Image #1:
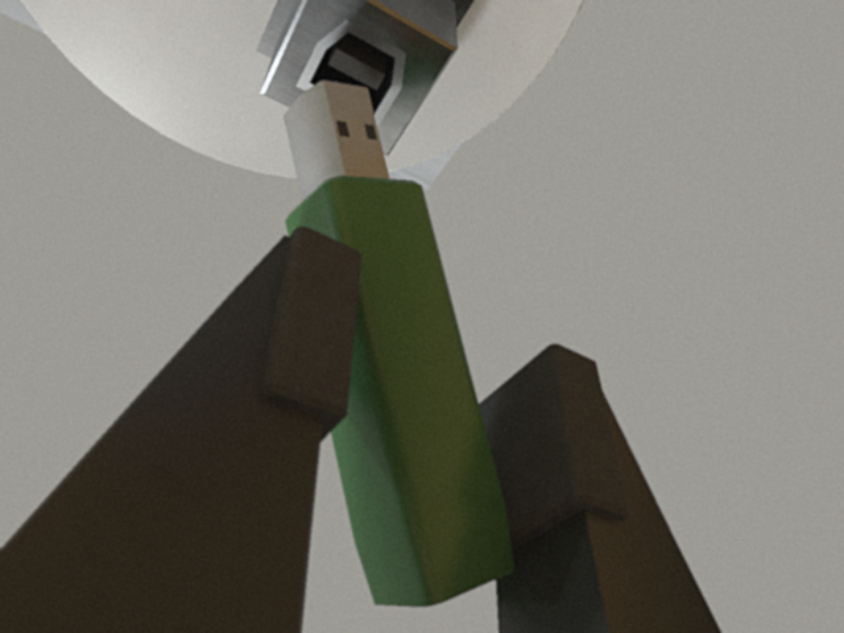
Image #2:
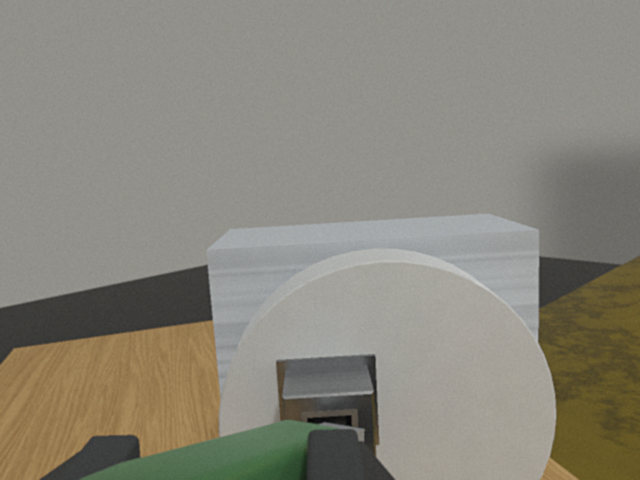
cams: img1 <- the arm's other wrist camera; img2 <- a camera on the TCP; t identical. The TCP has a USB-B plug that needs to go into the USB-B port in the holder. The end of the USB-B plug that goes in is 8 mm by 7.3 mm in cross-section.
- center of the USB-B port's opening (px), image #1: [356, 73]
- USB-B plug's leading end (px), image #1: [329, 100]
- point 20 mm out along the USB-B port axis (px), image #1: [343, 172]
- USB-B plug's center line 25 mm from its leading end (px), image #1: [379, 314]
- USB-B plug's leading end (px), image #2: [343, 446]
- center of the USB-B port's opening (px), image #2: [330, 435]
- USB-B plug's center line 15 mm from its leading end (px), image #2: [302, 463]
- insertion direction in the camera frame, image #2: [-0.01, -0.16, 0.99]
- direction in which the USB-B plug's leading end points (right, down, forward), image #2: [0.48, 0.16, 0.86]
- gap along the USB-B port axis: 6 mm
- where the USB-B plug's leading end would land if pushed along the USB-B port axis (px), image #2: [341, 428]
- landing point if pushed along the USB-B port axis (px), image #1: [334, 72]

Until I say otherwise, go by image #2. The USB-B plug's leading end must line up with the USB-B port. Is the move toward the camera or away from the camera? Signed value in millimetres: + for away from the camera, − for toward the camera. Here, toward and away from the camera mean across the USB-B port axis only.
1

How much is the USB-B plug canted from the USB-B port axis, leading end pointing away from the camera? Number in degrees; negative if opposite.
22.2

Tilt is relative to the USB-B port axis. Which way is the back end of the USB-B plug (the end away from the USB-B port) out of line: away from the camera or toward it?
Toward it

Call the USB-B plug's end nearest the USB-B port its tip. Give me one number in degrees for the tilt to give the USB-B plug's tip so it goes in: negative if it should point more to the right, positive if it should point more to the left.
+27.4°

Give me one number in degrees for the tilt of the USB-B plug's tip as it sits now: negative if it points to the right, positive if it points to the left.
-27.4°

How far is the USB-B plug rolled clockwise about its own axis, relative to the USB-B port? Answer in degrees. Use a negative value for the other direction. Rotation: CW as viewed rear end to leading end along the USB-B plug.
2.2

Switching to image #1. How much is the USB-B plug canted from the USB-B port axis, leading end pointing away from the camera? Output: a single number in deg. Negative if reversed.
-28.7

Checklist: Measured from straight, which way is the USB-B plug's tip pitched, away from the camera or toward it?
The tip is pitched 28.7° toward the camera.
